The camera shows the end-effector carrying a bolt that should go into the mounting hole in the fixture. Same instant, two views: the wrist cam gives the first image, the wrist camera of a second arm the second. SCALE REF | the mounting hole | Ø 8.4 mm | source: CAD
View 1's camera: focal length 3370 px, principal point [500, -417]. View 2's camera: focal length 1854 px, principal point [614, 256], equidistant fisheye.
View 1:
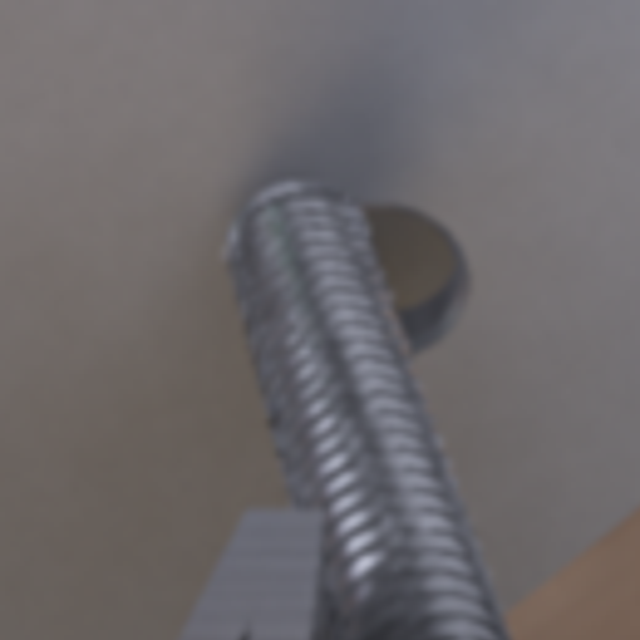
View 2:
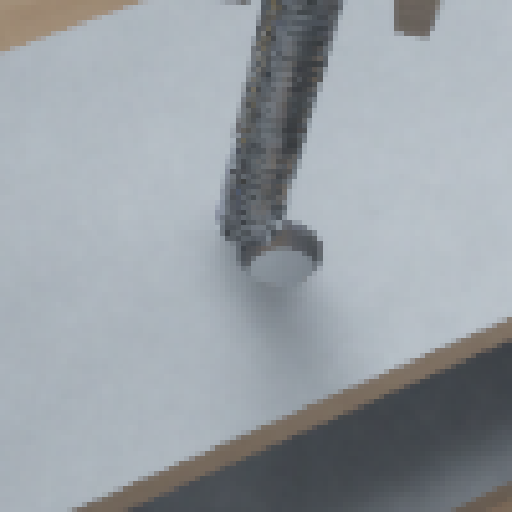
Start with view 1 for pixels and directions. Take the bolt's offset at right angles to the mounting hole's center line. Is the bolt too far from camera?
No
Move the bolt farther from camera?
Yes
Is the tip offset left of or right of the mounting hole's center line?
Left
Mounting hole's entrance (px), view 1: [382, 282]
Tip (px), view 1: [295, 242]
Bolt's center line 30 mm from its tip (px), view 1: [395, 567]
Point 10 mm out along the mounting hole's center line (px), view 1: [374, 379]
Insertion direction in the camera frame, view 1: [0.00, -0.31, 0.95]
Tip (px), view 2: [248, 220]
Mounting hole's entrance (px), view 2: [280, 252]
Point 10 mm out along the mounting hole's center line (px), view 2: [276, 192]
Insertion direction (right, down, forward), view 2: [-0.09, 0.65, 0.76]
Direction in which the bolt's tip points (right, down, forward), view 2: [-0.30, 0.58, 0.76]
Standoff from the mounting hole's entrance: 0.9 mm
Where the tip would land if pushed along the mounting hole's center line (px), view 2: [249, 225]
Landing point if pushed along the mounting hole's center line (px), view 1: [296, 233]
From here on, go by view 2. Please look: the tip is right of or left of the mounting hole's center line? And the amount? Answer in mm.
Left, 3.3 mm
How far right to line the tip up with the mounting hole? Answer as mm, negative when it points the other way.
+3.3
